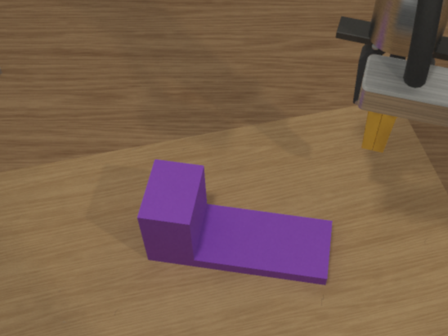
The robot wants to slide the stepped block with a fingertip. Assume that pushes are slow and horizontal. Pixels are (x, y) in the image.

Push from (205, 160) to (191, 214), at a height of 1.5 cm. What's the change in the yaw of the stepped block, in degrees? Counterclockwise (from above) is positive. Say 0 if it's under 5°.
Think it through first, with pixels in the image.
In the image, it goes mostly down.
The center of mass is at (204, 223). Projected to the push's height, it's at (204, 229).
The push's line passes left of the center of mass.
Pushing down, left of the center of mass, turns it counterclockwise.
Answer: 7
